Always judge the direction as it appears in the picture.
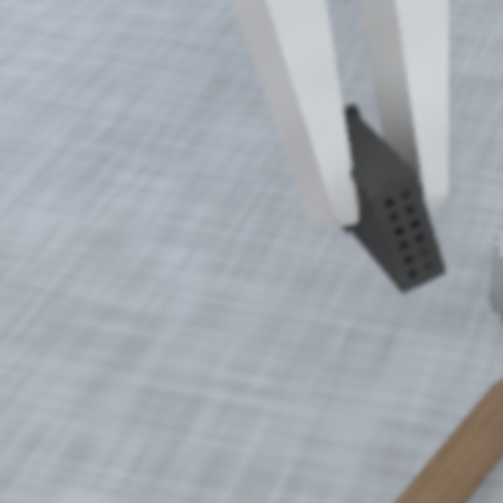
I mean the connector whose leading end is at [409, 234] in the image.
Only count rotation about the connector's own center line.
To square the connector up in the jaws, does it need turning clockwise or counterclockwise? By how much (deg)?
clockwise, 17.6°
